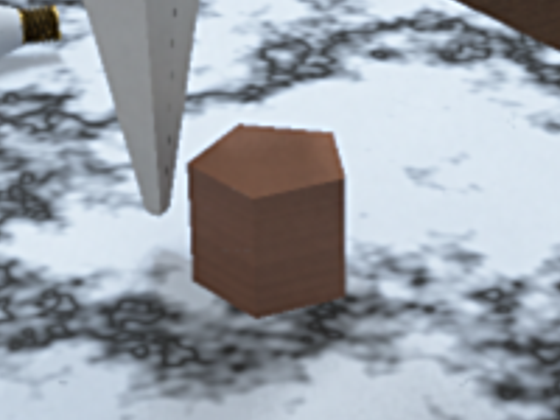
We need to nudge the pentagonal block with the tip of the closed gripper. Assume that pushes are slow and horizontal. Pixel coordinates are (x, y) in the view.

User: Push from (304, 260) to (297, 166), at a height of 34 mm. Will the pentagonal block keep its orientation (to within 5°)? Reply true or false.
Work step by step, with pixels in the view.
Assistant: In the view, it goes mostly up.
The center of mass is at (272, 218). Projected to the push's height, it's at (271, 173).
The push's line passes right of the center of mass.
Pushing up, right of the center of mass, turns it counterclockwise.
Answer: false
